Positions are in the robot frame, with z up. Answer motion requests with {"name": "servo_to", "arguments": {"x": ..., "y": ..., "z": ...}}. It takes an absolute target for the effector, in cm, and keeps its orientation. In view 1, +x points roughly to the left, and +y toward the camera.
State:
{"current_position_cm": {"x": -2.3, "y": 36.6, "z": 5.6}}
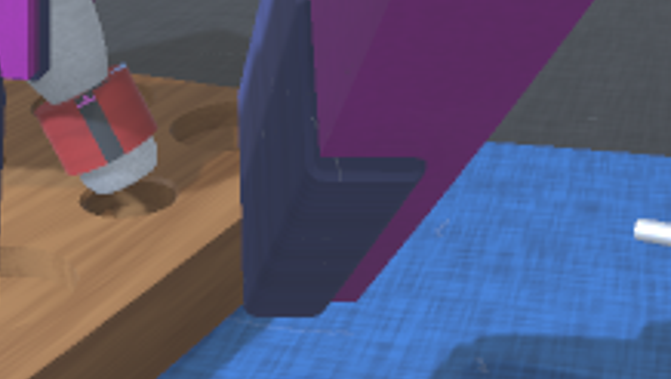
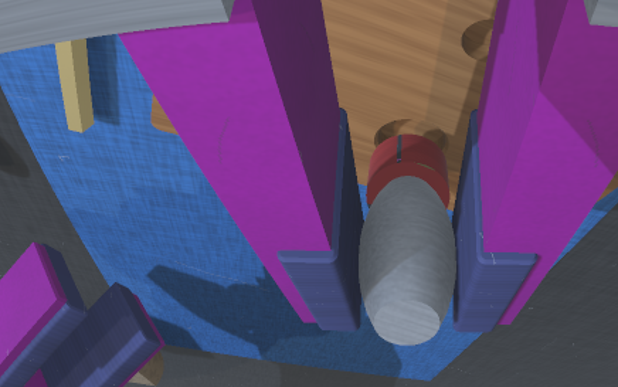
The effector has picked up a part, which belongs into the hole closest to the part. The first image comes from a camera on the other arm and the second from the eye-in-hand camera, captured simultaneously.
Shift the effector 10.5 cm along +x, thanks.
{"name": "servo_to", "arguments": {"x": 8.2, "y": 36.6, "z": 5.6}}
